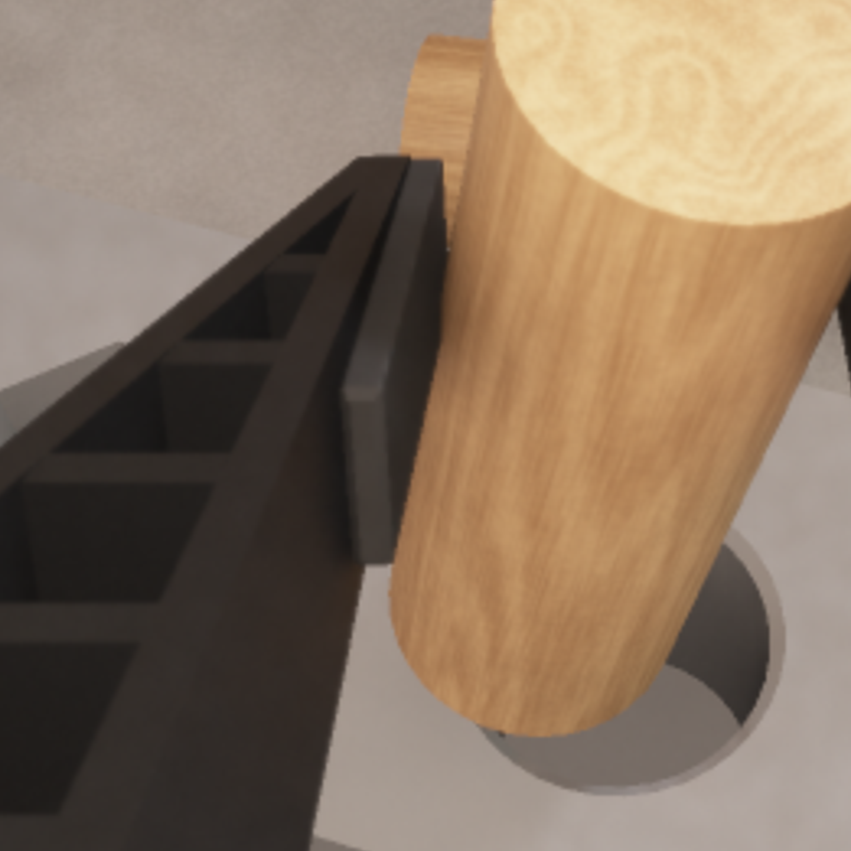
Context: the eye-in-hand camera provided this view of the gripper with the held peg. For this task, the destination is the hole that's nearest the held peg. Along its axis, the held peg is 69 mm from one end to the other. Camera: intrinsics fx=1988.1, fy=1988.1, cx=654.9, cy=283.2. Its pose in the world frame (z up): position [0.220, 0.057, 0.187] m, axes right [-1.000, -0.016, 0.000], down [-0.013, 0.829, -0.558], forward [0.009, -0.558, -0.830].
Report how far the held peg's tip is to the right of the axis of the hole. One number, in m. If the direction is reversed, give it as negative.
-0.007
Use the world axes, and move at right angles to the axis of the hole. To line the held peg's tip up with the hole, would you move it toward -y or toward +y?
+y
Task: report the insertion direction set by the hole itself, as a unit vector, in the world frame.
[0.00, 0.00, -1.00]
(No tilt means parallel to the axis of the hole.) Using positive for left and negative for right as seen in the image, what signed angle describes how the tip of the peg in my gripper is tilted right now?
11°
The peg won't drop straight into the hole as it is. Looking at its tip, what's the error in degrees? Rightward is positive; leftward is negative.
-11°
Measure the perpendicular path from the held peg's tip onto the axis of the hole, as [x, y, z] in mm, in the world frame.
[-6.8, 1.4, 0.0]
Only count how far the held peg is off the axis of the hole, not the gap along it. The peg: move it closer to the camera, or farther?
Closer
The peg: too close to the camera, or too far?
Too far
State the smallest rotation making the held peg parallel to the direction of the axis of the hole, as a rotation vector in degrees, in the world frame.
[0, 11, 0]
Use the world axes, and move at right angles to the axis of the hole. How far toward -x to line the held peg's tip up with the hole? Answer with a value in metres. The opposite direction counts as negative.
0.007
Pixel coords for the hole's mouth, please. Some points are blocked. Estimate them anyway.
[618, 633]
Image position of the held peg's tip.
[534, 597]
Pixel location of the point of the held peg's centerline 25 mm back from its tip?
[582, 448]
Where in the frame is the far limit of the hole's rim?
[606, 498]
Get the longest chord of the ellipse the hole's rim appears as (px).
305
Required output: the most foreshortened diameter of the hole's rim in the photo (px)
282
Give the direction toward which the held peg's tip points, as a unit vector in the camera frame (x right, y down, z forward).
[-0.19, 0.55, 0.81]
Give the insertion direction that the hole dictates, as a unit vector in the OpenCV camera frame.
[0.00, 0.56, 0.83]
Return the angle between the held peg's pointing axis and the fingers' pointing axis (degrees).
60
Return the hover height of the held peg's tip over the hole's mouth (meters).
0.004
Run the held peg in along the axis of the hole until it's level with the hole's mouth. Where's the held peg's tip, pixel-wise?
[536, 616]
